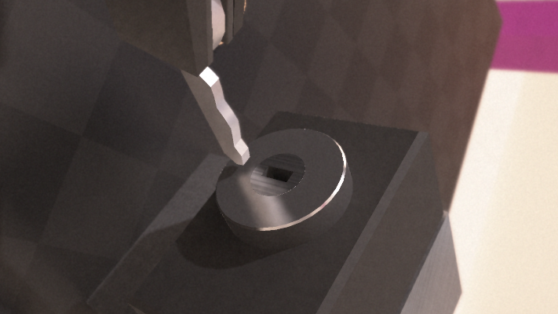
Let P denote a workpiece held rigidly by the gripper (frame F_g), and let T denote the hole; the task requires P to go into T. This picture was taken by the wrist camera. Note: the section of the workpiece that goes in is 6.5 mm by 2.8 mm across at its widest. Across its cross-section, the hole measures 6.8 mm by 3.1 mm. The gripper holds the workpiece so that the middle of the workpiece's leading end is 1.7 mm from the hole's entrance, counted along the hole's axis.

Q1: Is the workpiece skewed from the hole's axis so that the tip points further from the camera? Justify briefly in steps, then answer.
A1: Tip at (243, 160)
20 mm back along its center line: (207, 90)
If it were straight, that would be at (208, 92)
The difference has a component of 2.4 px further from the camera
At about 2.51 px/mm, that's 2.4 / 2.51 = 1.0 mm
Its rear end leans asin(1.0 / 20) = 3° that way, so its tip points nearer to the camera
=> No

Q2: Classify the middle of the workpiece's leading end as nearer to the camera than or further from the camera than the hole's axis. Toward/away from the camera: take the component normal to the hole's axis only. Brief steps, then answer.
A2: Tip at (243, 160), hole at (277, 174)
Gap along the axis ≈ 1.7 mm
Pushed straight in, it lands at (245, 165)
Its miss has a component of 21.3 px further from the camera
Scale that way ≈ 2.97 px/mm
Offset = 21.3 / 2.97 = 7.2 mm
=> Further
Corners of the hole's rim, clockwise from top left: (268, 166), (293, 172), (286, 182), (261, 175)
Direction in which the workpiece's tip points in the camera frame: [0.38, 0.74, 0.56]
